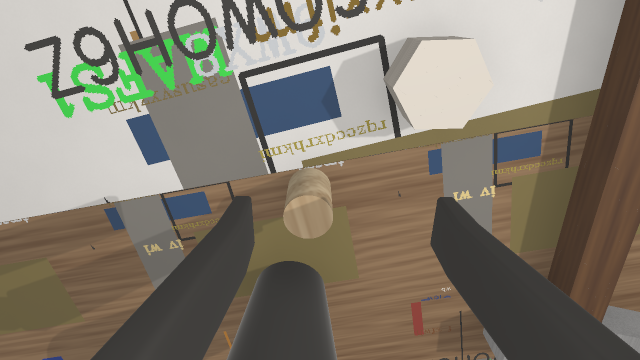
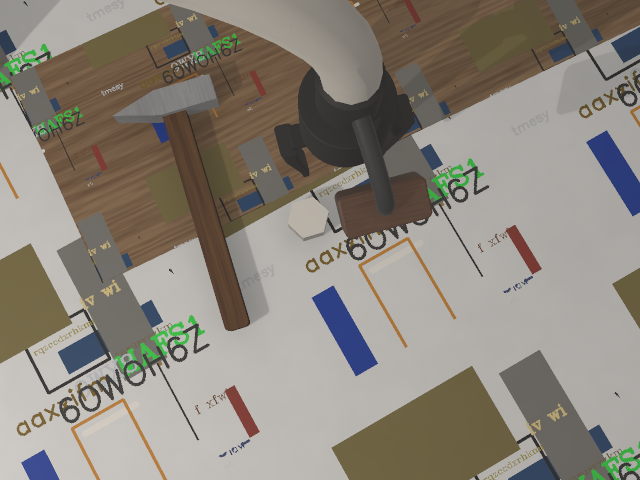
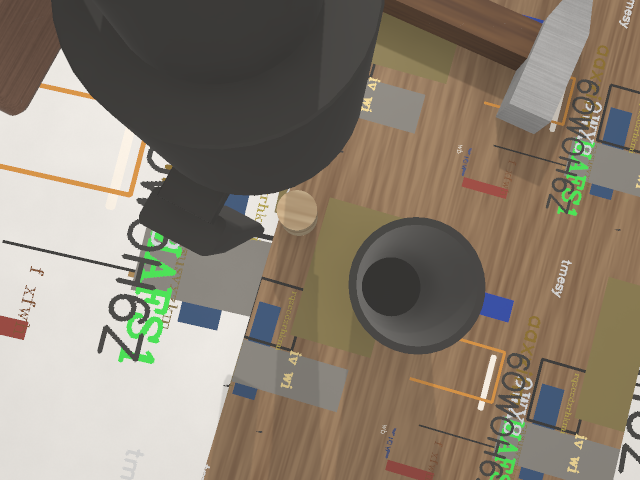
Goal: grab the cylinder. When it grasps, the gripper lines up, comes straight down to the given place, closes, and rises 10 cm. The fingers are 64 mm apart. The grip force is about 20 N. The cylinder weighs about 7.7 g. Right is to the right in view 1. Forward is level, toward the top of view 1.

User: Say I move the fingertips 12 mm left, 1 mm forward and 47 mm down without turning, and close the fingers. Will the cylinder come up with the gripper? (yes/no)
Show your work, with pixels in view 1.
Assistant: Open fingertips: (242, 168) and (378, 168)
Their height above the table: 17 mm
Way in: clear.
The fingers overlap it by 15 mm from their tips.
They only catch its edge, so the first finger pushes it aside.
Answer: no

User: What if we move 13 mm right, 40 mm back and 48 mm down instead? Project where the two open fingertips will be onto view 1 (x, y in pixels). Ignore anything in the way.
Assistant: (298, 240) and (421, 241)

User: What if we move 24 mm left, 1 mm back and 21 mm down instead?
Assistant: (203, 198) and (359, 198)

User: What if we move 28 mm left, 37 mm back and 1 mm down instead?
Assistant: (188, 301) and (349, 302)

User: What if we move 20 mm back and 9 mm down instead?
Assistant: (260, 254) and (420, 254)

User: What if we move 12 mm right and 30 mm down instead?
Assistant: (292, 185) and (440, 186)

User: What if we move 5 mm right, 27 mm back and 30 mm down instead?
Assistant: (279, 239) and (417, 239)
